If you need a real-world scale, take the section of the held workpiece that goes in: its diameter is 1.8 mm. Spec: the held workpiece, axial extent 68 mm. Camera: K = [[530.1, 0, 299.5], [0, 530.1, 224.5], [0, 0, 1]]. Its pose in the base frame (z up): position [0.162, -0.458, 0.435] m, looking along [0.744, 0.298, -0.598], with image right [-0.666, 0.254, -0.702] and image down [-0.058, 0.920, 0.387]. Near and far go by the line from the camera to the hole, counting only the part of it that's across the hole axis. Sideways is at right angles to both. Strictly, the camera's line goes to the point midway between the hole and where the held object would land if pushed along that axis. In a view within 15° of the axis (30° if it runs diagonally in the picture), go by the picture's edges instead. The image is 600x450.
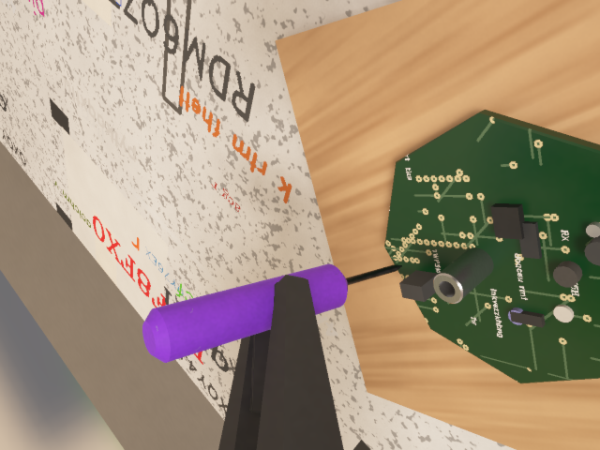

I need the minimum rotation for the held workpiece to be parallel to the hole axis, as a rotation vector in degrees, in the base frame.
[-14, -6, 0]
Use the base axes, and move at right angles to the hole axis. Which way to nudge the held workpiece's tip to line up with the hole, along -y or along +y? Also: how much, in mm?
7 mm +y
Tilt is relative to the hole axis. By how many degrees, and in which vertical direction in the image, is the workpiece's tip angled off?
14° down
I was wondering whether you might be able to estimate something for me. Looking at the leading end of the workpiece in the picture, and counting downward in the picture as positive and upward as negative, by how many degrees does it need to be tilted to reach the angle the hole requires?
-14°
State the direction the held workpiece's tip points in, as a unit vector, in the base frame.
[-0.10, 0.23, -0.97]
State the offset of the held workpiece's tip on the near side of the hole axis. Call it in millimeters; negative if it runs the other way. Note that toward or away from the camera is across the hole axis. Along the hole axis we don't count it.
-4
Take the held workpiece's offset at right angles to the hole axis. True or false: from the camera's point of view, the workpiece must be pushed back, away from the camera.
False
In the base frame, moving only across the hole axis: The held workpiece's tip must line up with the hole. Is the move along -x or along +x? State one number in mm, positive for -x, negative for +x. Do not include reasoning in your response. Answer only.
+10
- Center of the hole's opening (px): [446, 289]
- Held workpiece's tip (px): [401, 265]
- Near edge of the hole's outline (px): [452, 285]
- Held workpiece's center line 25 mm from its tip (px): [327, 287]
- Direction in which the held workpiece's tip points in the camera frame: [0.80, -0.15, 0.57]
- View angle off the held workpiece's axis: 45 degrees
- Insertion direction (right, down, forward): [0.70, -0.39, 0.60]
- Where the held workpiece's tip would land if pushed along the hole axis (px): [409, 260]
